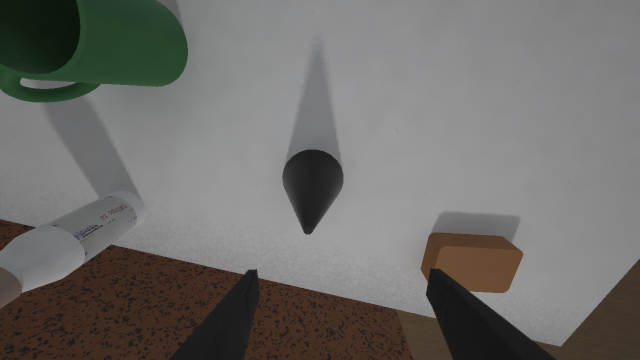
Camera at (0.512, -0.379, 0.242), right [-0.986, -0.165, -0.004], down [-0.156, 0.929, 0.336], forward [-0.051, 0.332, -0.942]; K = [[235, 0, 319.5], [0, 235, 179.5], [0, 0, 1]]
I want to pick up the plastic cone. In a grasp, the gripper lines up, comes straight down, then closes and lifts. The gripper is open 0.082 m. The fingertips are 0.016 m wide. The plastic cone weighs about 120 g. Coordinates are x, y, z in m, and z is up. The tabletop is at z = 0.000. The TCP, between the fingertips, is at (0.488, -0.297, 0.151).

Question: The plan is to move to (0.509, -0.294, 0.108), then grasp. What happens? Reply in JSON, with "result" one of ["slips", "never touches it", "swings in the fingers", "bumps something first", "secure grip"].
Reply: {"result": "never touches it"}

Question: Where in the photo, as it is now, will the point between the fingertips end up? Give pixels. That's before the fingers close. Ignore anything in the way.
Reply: (304, 233)

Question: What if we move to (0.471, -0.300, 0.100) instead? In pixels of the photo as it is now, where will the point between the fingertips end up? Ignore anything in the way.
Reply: (360, 227)

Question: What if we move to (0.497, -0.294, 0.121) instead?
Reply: (322, 248)
